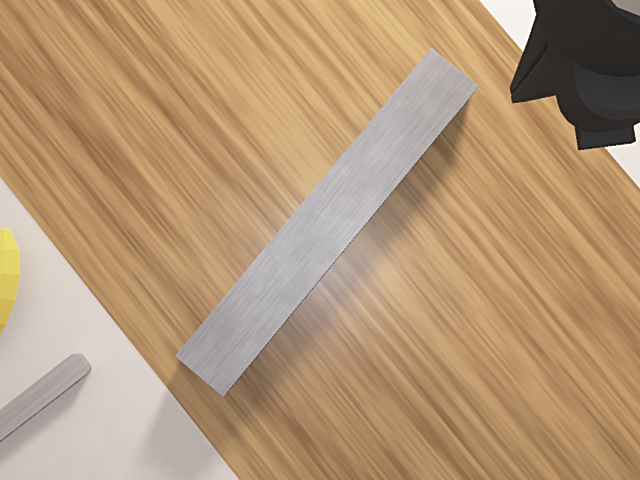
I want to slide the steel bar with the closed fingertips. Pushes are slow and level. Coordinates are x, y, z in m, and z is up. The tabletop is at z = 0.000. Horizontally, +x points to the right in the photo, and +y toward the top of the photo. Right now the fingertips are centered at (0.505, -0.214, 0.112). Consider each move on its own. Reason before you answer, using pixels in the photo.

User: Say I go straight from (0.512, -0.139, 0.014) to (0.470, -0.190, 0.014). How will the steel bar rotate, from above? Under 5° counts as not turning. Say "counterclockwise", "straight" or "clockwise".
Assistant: Center of mass: (328, 221)
Path: (488, 28) to (431, 96)
The line of the push goes through the center of mass.
That leaves almost no lever to turn it.
Answer: straight

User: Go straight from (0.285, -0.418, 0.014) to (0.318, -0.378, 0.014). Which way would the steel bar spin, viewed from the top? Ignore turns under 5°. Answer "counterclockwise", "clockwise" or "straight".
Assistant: Center of mass: (328, 221)
Path: (169, 419) to (217, 361)
Looking along the push, its line passes 0.002 m right of the center of mass.
That leaves almost no lever to turn it.
Answer: straight
